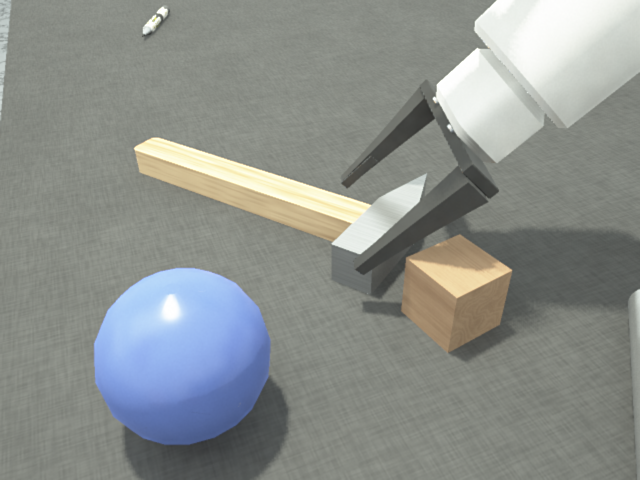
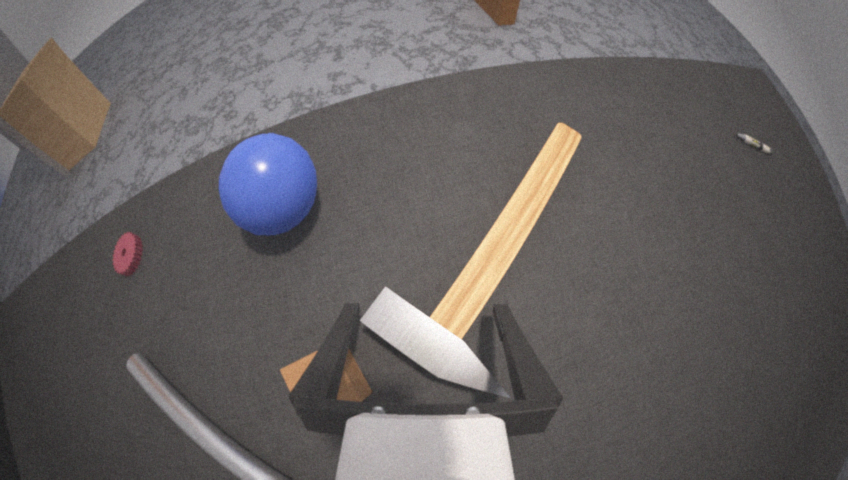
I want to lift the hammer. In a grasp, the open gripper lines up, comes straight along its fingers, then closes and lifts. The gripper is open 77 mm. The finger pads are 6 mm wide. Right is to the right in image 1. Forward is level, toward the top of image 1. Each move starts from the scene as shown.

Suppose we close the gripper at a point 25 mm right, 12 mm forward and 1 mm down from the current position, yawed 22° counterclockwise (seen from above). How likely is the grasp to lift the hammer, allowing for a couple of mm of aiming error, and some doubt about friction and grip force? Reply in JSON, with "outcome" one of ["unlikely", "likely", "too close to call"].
{"outcome": "too close to call"}

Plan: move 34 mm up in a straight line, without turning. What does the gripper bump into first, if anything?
Nothing

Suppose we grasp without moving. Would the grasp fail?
Yes

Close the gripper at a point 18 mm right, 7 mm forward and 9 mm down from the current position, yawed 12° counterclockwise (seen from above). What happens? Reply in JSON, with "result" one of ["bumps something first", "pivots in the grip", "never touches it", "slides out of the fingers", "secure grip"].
{"result": "bumps something first"}

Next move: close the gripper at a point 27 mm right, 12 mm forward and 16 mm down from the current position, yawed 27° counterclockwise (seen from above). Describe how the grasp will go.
It's held firmly, and lifts cleanly.

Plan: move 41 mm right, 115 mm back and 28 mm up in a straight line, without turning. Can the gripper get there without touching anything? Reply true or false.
true

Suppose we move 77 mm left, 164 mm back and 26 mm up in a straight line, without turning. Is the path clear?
No.
